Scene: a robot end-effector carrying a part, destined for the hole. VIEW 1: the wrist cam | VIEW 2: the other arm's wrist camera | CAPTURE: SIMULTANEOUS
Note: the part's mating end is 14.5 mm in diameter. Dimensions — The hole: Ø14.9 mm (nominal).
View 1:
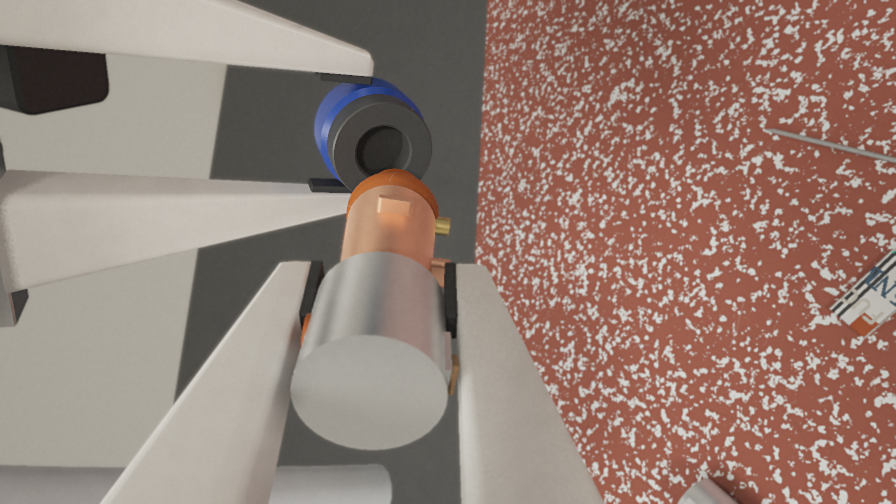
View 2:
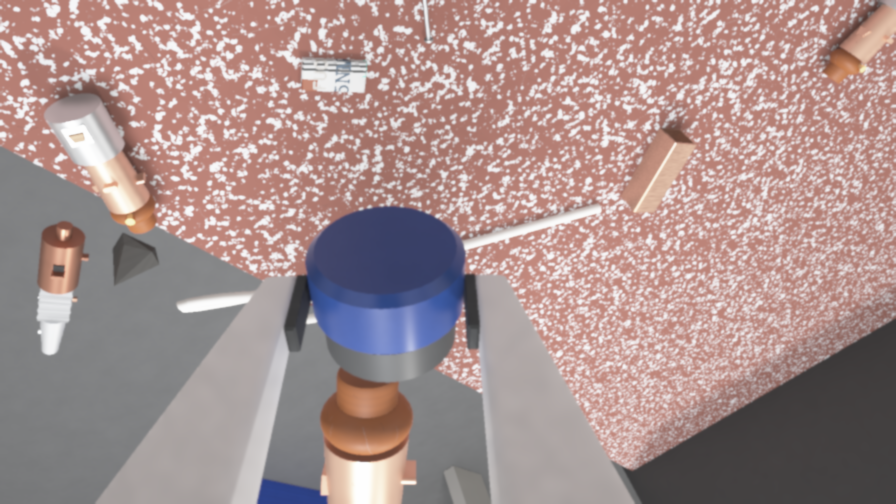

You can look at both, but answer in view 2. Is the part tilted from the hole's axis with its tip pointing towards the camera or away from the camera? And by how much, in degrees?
Away, 17.4°

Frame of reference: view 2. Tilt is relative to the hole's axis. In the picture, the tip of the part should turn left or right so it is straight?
left

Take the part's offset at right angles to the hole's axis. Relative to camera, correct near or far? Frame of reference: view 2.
Near

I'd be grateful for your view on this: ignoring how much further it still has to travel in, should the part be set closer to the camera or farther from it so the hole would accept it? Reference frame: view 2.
closer
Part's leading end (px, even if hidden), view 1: x=395, y=193
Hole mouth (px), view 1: x=383, y=153
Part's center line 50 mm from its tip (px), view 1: x=381, y=307
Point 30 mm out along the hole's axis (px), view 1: x=415, y=196
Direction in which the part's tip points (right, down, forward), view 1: [-0.02, -0.51, 0.86]
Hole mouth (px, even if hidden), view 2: x=391, y=332
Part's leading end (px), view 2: x=368, y=371
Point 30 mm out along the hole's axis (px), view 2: x=397, y=415
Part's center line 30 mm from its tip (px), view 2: x=365, y=474
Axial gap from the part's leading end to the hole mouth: 13.7 mm
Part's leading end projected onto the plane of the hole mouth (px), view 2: x=363, y=331
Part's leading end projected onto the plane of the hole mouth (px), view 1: x=382, y=174
